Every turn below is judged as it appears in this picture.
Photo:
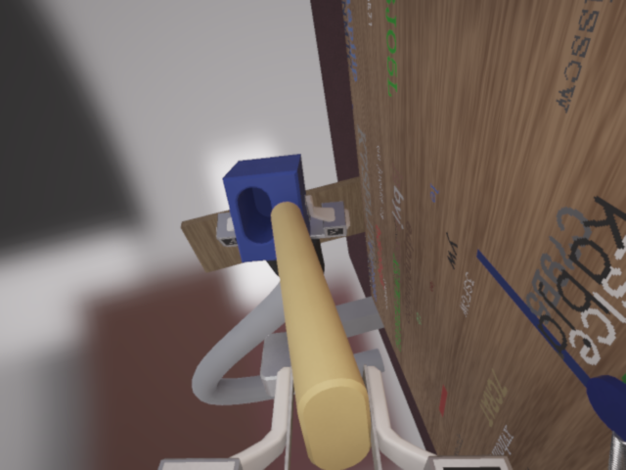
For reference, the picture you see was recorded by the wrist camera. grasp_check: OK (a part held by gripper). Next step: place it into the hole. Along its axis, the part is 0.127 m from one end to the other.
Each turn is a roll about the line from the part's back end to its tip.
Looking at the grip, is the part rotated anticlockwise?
Yes

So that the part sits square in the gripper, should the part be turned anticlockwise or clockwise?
Clockwise
